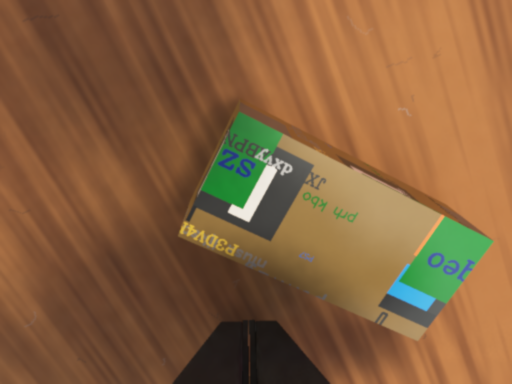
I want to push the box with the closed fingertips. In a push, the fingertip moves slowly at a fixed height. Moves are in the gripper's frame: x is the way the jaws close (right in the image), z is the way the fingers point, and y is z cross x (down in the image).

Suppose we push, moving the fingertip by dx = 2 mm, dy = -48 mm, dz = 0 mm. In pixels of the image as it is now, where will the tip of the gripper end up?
[252, 169]

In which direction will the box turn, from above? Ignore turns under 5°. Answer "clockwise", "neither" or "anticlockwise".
clockwise

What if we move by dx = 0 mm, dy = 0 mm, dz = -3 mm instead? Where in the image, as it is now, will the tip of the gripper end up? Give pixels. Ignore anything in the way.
[249, 341]
